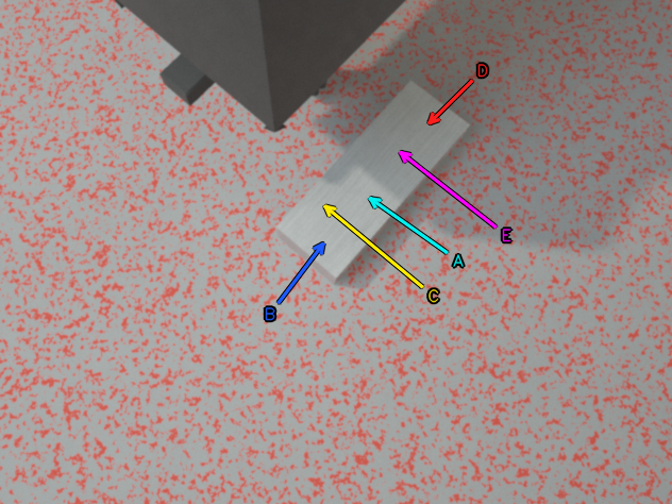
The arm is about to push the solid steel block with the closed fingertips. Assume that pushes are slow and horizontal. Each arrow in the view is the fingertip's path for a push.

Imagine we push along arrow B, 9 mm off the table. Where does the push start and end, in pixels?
From (278, 302) to (323, 244)

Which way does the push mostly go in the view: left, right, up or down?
up

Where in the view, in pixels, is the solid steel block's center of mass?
(372, 181)

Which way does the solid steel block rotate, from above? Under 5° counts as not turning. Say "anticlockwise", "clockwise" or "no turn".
no turn
